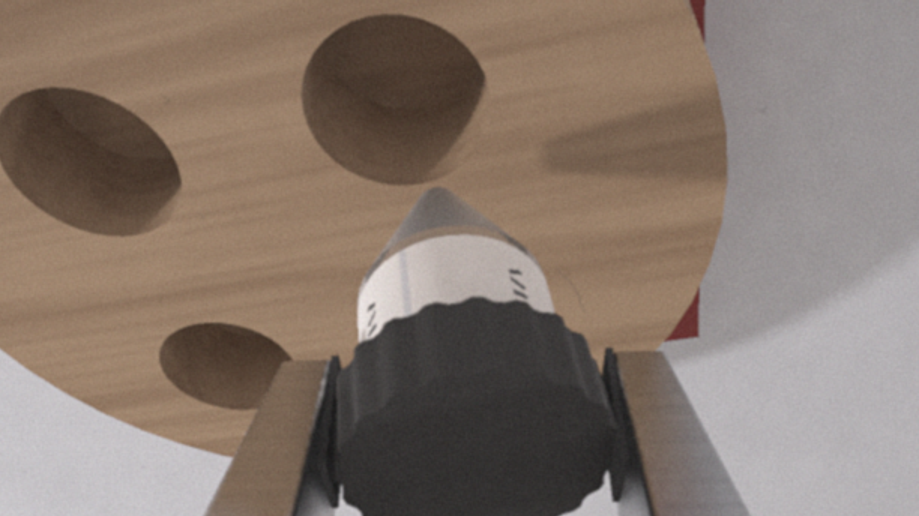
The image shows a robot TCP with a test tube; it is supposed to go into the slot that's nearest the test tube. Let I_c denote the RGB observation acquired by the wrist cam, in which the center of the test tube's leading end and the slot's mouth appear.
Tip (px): (437, 204)
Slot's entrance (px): (396, 107)
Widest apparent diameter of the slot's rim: 191 px
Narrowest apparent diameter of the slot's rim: 169 px
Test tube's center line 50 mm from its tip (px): (474, 438)
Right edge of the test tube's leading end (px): (458, 205)
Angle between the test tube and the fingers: 7 degrees
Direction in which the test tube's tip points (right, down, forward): [-0.11, -0.74, 0.66]
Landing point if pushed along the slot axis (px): (439, 168)
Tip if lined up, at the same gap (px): (393, 144)
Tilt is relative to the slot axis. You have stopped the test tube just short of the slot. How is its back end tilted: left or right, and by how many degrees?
Right, 6°
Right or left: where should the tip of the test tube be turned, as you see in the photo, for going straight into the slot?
right
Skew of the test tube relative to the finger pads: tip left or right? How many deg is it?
Left, 7 degrees
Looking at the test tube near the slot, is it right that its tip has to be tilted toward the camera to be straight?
Yes
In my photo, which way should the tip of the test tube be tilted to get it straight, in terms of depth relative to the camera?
Toward the camera
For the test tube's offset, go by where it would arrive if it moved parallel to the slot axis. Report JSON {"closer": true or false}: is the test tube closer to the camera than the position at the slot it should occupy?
{"closer": false}
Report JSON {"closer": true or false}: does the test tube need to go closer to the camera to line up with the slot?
{"closer": true}
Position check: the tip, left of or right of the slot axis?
Right
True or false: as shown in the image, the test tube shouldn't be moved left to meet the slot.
False
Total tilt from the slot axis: 7 degrees
